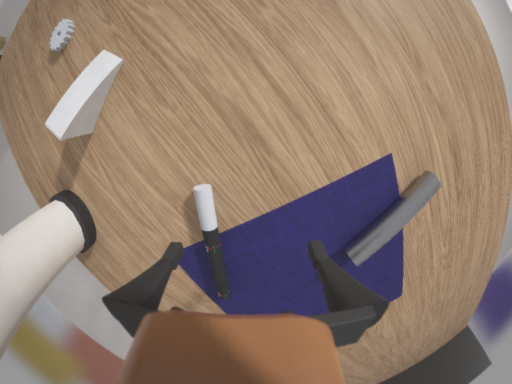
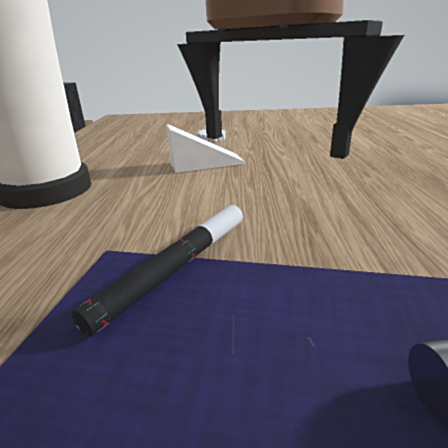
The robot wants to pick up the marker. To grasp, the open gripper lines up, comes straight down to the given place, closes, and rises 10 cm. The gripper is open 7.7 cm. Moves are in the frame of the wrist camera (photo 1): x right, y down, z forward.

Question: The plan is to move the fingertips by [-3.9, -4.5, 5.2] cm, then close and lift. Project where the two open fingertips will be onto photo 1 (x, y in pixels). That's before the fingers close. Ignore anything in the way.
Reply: [163, 180] and [247, 177]

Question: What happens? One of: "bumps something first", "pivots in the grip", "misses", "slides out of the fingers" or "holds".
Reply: misses

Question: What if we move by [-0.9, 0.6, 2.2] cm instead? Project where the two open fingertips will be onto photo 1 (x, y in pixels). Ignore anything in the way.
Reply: [182, 246] and [287, 247]

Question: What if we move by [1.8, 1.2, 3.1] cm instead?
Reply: [220, 252] and [319, 249]

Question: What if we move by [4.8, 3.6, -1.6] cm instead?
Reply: [261, 313] and [379, 297]

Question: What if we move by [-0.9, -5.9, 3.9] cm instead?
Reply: [189, 161] and [285, 158]

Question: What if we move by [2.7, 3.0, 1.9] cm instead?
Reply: [230, 279] and [333, 274]

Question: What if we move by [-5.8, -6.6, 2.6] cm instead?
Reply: [132, 154] and [220, 146]

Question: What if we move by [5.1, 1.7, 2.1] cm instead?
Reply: [263, 263] and [361, 255]

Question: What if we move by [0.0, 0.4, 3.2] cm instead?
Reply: [197, 241] and [297, 239]
